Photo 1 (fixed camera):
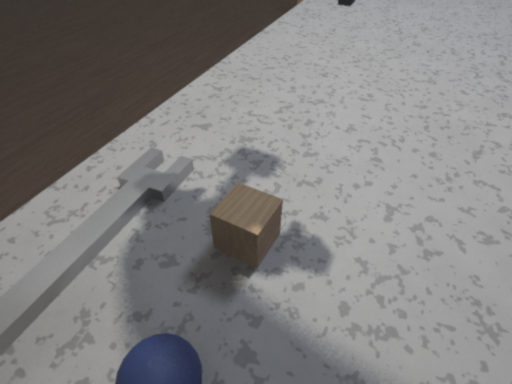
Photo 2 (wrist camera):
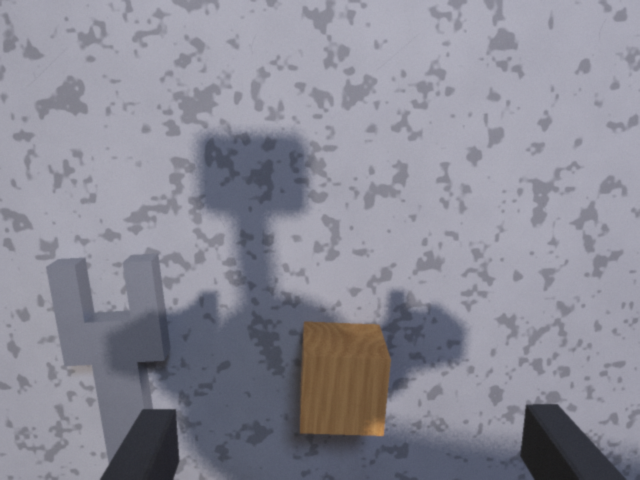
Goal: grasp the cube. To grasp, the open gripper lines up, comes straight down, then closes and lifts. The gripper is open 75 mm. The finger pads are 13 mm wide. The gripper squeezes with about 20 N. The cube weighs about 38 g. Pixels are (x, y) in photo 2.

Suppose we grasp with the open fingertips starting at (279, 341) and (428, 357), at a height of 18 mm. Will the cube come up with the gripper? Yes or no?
Yes
